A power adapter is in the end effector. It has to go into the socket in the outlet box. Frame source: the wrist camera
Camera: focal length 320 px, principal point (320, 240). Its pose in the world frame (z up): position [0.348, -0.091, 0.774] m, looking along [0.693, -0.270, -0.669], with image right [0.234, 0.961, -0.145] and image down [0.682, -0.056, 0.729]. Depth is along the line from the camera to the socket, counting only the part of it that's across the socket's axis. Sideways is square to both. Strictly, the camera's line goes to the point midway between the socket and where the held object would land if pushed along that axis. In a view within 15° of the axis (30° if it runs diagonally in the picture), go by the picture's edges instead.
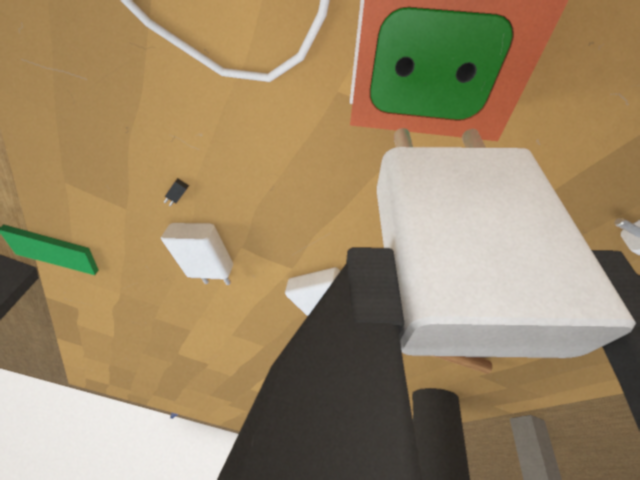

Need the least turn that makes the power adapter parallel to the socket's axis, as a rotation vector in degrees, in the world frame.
[6, -7, 0]
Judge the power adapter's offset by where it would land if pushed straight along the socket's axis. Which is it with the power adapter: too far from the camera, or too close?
Too far from the camera, 7.2 mm.
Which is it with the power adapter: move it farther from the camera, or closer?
Move it closer to the camera, 7.2 mm.
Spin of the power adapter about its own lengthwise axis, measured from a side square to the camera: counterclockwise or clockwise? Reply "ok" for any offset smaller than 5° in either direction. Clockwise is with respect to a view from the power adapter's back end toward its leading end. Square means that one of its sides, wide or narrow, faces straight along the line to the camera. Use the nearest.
clockwise
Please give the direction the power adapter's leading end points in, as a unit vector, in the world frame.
[-0.11, -0.10, -0.99]
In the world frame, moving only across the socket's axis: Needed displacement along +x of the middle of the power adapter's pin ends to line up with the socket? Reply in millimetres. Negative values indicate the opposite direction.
-7.8
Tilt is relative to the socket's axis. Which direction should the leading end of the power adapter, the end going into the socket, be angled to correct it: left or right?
right
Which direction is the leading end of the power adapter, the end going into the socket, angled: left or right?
left
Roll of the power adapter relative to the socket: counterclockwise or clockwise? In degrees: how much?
2° counterclockwise
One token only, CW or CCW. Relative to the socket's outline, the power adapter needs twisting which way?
CW
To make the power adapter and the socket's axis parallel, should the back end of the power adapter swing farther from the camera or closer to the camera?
closer
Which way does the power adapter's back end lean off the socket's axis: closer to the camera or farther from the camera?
farther
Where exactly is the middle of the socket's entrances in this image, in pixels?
(435, 69)
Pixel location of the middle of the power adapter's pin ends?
(435, 134)
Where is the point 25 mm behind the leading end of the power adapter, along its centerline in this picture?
(457, 197)
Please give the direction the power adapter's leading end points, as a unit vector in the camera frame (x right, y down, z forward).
[0.02, -0.79, 0.61]
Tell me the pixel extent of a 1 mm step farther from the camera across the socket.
3.2
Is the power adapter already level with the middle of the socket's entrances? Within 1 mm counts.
no
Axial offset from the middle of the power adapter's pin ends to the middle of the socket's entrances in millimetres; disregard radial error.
25.2 mm
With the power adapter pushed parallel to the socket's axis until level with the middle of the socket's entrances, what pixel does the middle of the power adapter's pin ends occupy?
(428, 95)
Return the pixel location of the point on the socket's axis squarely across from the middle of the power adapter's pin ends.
(444, 105)
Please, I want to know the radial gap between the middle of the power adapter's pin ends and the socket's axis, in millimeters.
8.1
